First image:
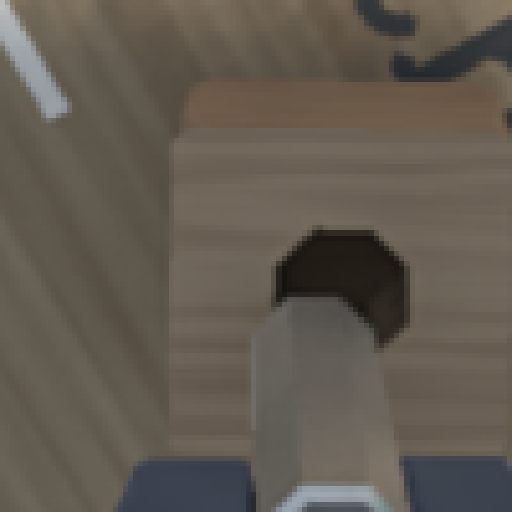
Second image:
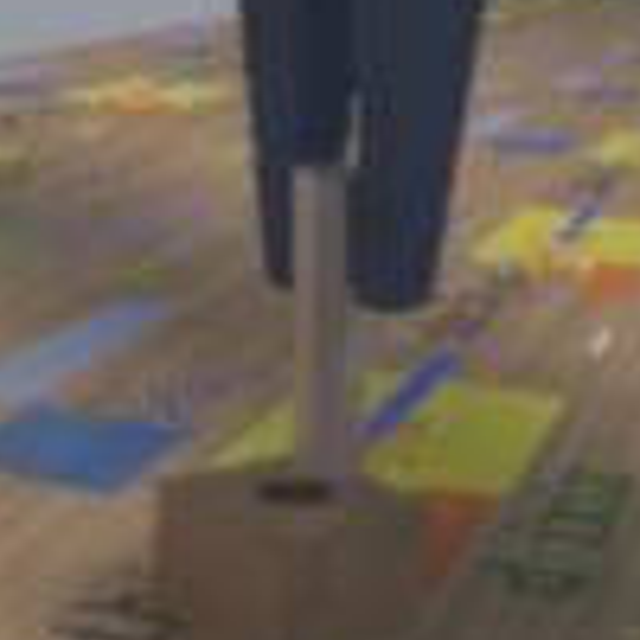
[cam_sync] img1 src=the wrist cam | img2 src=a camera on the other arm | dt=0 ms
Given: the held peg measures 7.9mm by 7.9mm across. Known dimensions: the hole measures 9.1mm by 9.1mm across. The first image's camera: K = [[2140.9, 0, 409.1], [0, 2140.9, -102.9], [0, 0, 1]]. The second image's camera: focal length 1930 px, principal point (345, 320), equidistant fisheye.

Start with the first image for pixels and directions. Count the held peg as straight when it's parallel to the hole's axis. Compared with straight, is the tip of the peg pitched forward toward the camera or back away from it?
The tip is pitched back away from the camera.
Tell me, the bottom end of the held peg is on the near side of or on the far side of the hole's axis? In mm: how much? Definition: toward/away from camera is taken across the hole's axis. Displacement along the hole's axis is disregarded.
3.3 mm to the far side
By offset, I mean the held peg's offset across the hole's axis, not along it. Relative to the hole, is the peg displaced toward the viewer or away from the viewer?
Away from the viewer
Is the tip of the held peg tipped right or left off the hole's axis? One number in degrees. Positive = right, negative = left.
-3
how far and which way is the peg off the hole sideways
1.8 mm left
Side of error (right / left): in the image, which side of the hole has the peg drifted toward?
Left
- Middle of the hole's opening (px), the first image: (341, 295)
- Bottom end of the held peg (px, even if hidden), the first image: (312, 352)
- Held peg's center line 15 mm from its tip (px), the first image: (320, 430)
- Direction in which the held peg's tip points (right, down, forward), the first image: [-0.08, -0.10, 0.99]
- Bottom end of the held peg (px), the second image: (327, 475)
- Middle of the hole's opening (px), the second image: (293, 492)
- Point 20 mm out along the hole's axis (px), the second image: (306, 319)
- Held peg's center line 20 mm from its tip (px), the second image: (330, 301)
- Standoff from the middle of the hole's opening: 2.0 mm
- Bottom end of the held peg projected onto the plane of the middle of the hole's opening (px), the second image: (326, 492)
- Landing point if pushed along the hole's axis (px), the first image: (312, 342)
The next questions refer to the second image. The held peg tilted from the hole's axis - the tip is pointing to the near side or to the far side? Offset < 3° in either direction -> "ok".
ok
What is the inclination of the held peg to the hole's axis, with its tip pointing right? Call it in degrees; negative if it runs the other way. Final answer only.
3
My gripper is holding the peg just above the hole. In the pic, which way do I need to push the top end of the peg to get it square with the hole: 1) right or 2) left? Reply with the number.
1
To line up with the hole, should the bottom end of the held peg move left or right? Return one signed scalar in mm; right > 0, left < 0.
-3.6
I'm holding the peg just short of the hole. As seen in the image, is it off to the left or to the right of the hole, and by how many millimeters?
To the right, 3.6 mm
